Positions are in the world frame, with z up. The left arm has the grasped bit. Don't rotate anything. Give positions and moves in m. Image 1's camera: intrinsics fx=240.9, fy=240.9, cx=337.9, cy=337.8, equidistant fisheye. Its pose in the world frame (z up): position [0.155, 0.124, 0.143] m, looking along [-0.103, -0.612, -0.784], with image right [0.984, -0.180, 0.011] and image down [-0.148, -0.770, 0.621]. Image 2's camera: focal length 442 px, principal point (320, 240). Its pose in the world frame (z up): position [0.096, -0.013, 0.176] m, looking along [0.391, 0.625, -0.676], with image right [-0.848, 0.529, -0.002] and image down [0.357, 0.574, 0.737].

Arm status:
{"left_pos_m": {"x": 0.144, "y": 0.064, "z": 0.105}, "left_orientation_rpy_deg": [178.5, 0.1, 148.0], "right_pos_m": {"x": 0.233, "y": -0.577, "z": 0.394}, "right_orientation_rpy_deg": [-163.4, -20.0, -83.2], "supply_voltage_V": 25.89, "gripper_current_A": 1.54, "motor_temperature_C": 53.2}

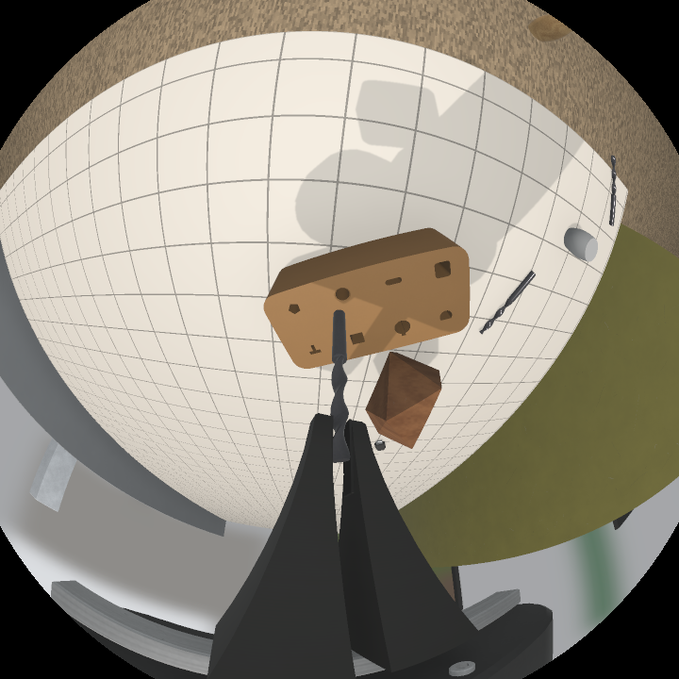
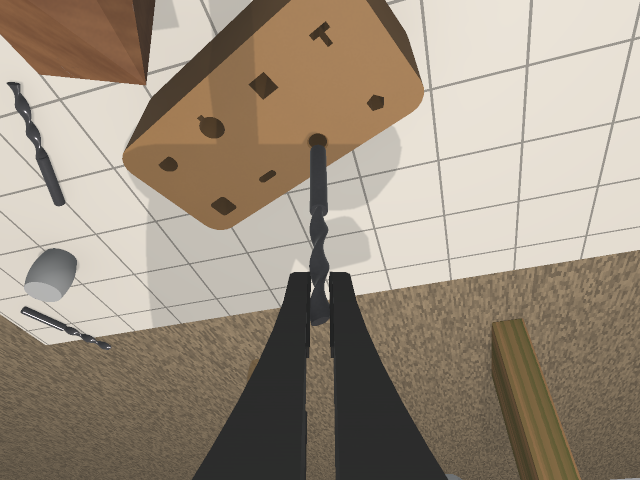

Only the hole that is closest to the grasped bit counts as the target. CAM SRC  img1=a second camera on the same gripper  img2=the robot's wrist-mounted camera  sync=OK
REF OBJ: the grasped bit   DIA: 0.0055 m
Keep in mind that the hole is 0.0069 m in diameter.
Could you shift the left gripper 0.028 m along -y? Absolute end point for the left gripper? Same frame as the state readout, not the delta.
{"x": 0.144, "y": 0.036, "z": 0.105}
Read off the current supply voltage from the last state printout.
25.89 V
